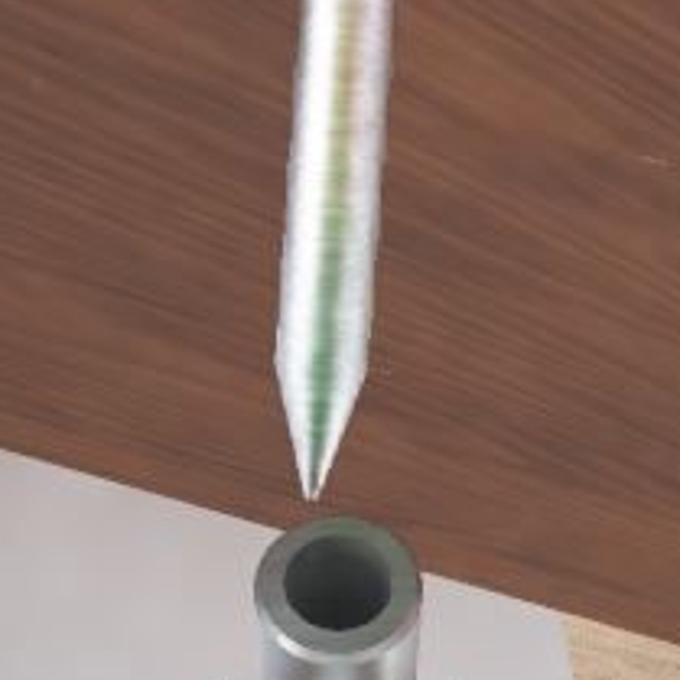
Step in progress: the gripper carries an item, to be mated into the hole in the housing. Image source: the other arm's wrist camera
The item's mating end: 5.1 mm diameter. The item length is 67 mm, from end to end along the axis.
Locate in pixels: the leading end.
(311, 497)
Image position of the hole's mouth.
(338, 580)
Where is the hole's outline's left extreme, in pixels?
(283, 581)
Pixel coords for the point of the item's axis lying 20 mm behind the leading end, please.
(338, 136)
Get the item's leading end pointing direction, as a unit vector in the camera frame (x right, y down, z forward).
[-0.08, 0.99, 0.13]
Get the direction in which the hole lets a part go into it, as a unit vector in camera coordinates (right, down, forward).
[0.00, 0.83, 0.55]
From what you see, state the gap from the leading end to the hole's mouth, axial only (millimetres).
5.0 mm
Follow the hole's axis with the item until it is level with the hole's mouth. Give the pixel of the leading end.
(312, 554)
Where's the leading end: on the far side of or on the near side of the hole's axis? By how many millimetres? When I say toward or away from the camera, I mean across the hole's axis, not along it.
Far side, 1.8 mm
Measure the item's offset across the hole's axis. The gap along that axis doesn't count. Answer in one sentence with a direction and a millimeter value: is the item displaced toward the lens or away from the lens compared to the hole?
It is displaced 1.8 mm away from the lens.
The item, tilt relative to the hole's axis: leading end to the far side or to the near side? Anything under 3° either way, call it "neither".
Near side
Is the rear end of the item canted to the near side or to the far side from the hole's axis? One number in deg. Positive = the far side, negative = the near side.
26
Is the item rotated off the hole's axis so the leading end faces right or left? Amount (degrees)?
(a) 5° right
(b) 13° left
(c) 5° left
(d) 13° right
c
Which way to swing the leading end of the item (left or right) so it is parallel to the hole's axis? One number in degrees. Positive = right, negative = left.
5
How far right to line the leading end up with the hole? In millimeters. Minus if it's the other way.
1.5
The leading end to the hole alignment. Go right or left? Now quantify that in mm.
Right, 1.5 mm
